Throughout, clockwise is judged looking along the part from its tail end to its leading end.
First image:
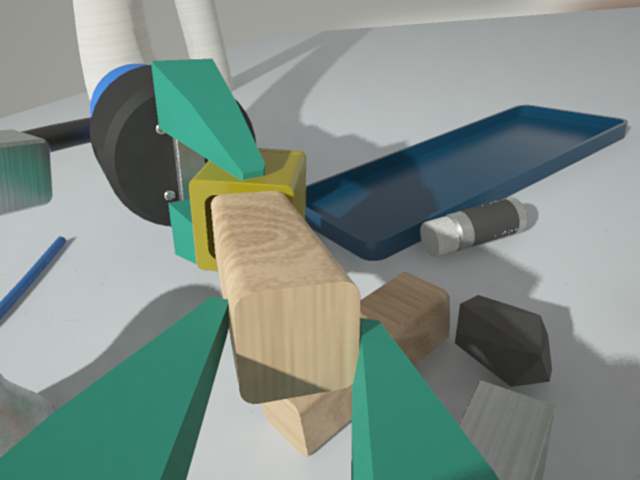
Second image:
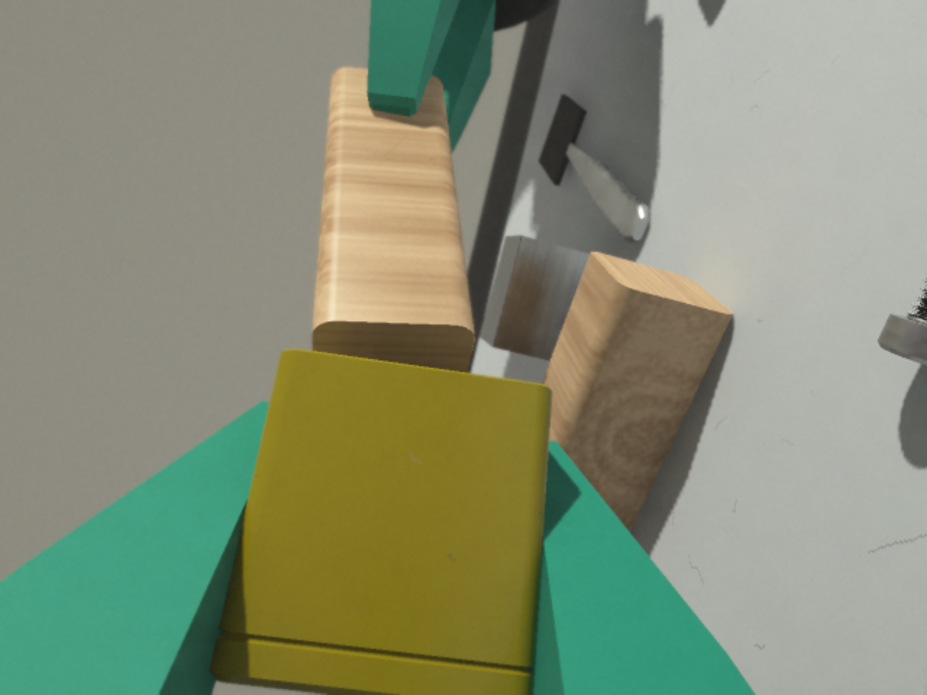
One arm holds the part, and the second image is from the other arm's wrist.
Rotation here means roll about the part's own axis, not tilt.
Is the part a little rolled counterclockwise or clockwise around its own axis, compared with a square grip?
Counterclockwise

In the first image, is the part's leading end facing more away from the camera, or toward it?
Away

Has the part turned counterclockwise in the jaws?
Yes
